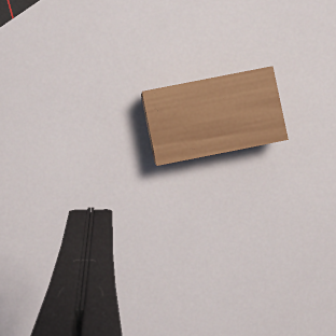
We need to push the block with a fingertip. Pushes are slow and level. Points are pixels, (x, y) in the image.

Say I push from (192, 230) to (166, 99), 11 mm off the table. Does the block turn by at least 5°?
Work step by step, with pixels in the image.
In the image, it goes mostly up.
The center of mass is at (211, 116).
The push's line passes left of the center of mass.
Pushing up, left of the center of mass, turns it clockwise.
Answer: Yes.
